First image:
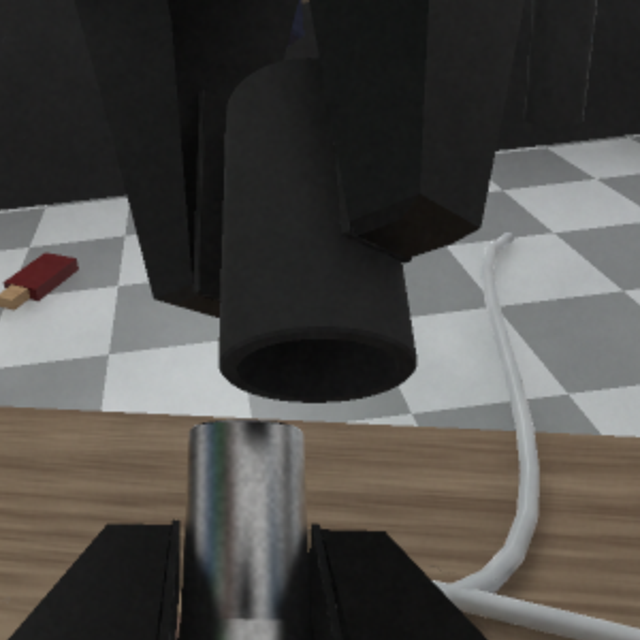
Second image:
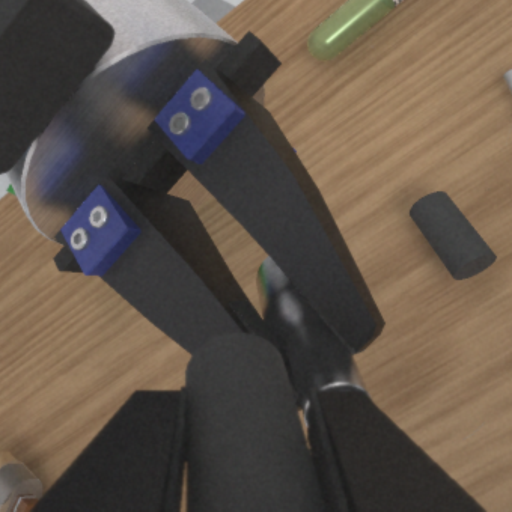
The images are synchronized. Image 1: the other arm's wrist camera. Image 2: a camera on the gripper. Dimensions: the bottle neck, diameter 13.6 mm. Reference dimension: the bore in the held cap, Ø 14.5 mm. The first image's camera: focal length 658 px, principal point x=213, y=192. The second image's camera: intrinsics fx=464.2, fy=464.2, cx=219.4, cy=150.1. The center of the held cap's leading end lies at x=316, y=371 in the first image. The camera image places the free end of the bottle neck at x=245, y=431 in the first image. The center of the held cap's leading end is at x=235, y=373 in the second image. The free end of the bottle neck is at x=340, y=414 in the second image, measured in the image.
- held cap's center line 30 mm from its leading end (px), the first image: x=301, y=126
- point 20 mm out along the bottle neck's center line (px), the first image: x=245, y=277
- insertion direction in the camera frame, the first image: [-0.03, 0.85, -0.52]
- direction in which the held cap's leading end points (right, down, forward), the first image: [-0.03, 0.81, -0.59]
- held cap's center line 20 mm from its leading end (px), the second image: x=251, y=481
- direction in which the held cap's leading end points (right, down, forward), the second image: [-0.08, -0.29, 0.95]
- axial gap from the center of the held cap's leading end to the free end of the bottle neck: 1.0 mm
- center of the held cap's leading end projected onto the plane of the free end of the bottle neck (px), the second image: x=234, y=369
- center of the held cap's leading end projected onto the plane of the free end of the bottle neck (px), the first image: x=317, y=382
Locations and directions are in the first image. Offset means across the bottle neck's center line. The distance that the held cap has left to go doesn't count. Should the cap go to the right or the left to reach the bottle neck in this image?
The left
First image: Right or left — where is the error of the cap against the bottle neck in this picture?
Right
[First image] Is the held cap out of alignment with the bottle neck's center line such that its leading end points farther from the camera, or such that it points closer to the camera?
closer
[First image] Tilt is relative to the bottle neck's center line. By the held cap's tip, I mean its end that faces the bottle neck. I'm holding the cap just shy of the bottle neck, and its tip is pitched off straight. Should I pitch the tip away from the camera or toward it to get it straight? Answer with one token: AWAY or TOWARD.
AWAY
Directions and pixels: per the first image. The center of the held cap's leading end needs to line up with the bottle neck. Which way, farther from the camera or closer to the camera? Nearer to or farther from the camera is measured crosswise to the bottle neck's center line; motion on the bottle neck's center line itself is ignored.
farther
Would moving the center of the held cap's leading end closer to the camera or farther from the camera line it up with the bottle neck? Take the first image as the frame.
farther
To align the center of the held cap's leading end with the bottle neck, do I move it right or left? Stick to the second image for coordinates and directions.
right
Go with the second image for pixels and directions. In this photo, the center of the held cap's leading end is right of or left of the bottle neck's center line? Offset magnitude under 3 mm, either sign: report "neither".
left
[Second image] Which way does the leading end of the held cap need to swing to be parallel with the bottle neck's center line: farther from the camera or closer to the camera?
farther
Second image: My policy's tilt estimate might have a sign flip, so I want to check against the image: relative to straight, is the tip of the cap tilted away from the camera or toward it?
The tip is tilted toward the camera.
